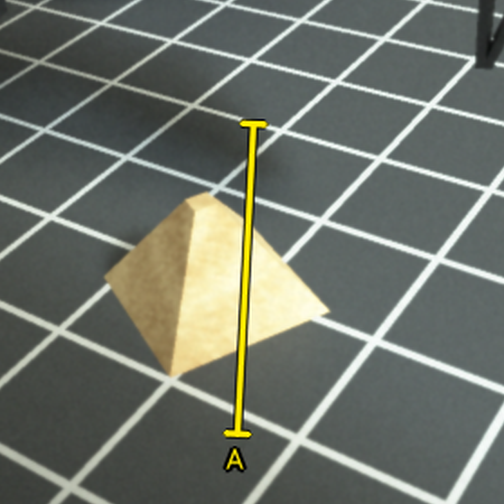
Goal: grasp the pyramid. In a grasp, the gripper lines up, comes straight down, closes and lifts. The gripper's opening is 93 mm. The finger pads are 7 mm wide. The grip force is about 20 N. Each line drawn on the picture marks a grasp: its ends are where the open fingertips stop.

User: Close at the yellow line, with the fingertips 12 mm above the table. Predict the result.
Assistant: It slips out of the fingers as they lift.
